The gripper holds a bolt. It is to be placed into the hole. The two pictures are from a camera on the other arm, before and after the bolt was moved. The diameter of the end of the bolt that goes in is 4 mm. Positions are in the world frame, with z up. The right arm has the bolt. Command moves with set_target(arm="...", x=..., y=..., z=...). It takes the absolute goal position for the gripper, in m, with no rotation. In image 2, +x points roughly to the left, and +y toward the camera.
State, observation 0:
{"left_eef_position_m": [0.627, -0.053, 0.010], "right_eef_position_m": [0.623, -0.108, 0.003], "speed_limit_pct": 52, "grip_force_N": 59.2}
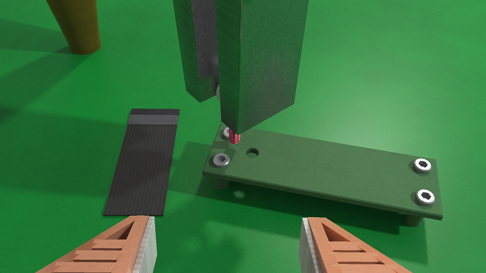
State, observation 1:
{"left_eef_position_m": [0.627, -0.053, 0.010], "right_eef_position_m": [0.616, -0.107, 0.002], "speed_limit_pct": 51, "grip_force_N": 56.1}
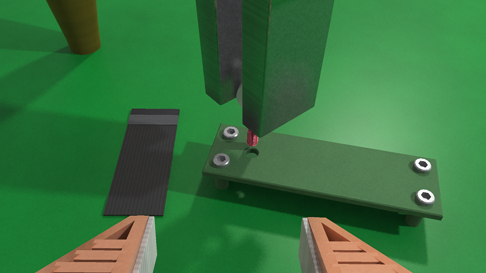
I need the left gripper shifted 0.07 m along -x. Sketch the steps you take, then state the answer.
Now at [0.627, -0.053, 0.010]
Move by [-0.070, 0.000, 0.000]
x: 0.627 - 0.070 = 0.557
y: -0.053 + 0.000 = -0.053
z: 0.010 + 0.000 = 0.010
So: set_target(arm="left", x=0.557, y=-0.053, z=0.010)
